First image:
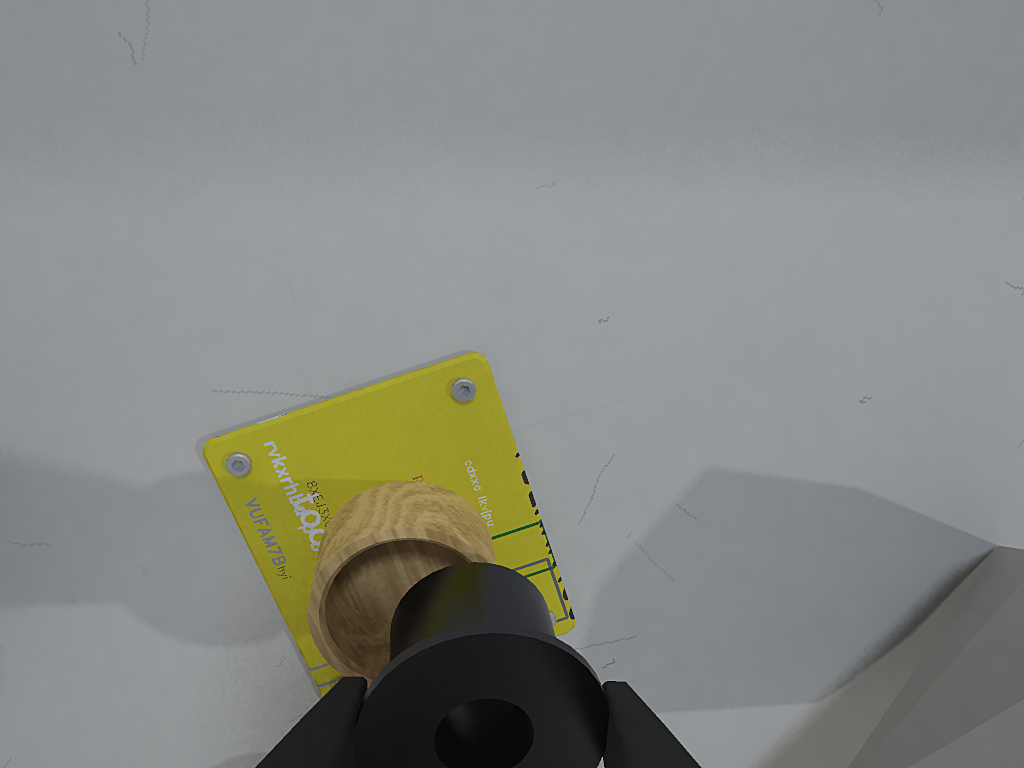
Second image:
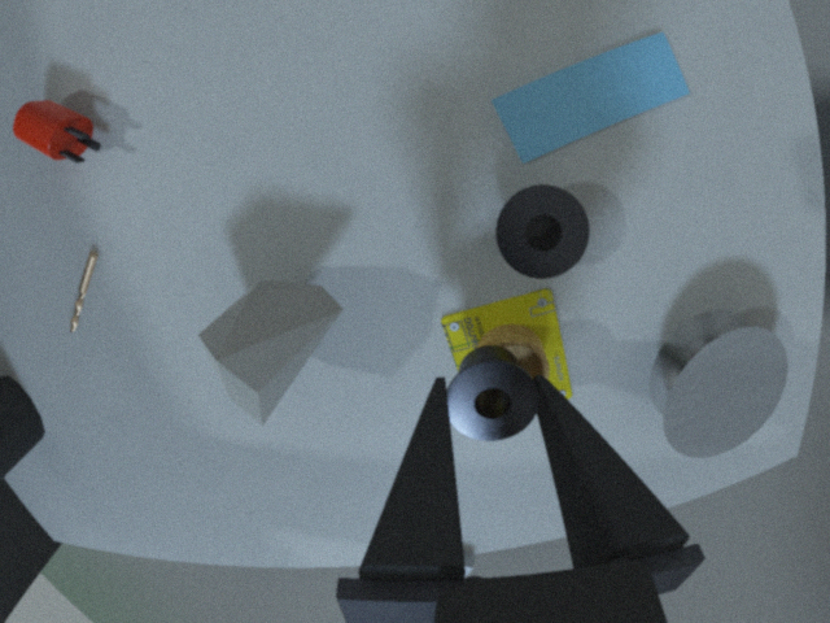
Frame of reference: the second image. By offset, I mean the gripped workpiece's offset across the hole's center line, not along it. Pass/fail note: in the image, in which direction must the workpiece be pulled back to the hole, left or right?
Right
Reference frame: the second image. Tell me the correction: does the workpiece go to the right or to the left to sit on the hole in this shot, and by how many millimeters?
To the right, 10 millimeters
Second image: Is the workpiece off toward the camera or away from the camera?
toward the camera
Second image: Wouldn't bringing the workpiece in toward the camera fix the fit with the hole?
No
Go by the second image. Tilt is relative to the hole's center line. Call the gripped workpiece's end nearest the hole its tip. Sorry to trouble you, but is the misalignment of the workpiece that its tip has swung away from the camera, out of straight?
Yes
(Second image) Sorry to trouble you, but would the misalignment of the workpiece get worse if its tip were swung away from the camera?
Yes
